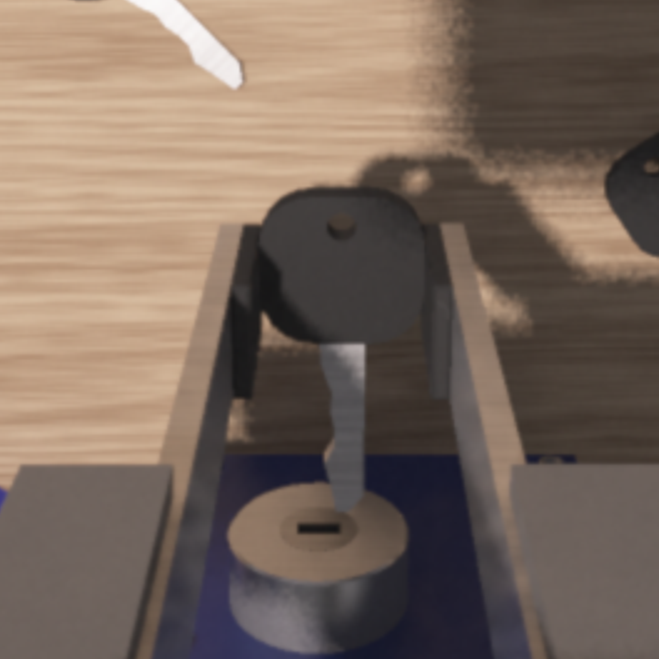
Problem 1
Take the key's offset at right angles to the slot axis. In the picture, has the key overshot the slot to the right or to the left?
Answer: It has overshot to the right.
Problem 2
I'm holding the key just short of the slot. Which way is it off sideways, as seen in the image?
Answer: Right.
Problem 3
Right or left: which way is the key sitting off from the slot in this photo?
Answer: right
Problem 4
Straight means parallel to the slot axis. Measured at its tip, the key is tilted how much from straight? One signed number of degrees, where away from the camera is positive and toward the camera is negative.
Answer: +8°
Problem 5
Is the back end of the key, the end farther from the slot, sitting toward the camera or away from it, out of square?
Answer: Toward the camera
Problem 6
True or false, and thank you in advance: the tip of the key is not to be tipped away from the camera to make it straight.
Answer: True
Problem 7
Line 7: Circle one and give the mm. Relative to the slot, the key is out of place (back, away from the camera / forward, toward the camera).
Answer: Forward, toward the camera, 6.5 mm
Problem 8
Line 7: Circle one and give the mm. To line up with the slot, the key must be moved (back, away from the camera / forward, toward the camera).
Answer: Back, away from the camera, 6.5 mm
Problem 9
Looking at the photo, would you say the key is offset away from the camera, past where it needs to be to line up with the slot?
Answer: No
